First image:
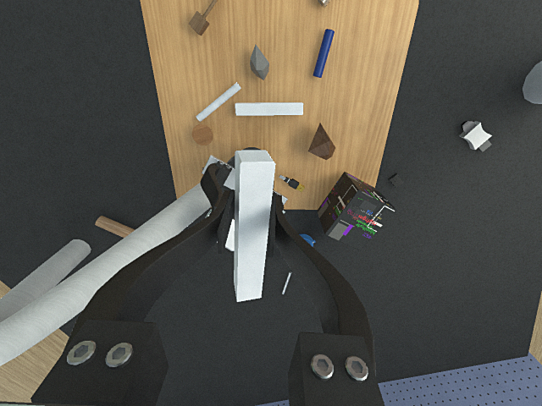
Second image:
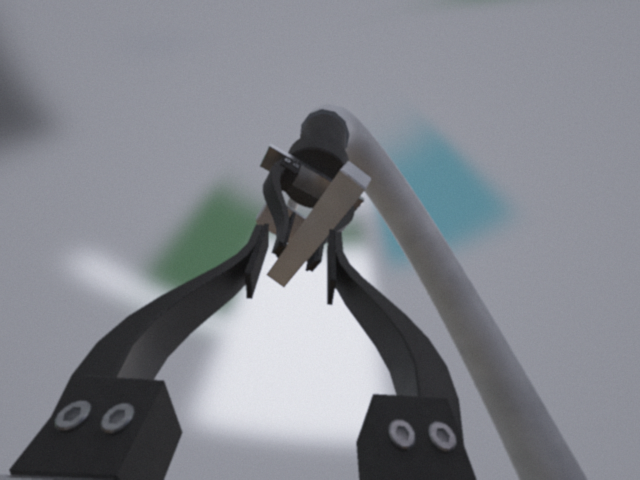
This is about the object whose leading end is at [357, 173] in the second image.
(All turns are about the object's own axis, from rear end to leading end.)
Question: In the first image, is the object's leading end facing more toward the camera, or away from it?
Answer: away
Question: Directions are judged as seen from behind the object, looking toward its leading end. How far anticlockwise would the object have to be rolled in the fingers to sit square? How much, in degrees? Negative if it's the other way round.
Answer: -16
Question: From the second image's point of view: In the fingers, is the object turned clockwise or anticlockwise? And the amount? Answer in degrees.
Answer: clockwise, 16°
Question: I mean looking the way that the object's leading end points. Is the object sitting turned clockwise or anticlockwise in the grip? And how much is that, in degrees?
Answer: anticlockwise, 16°
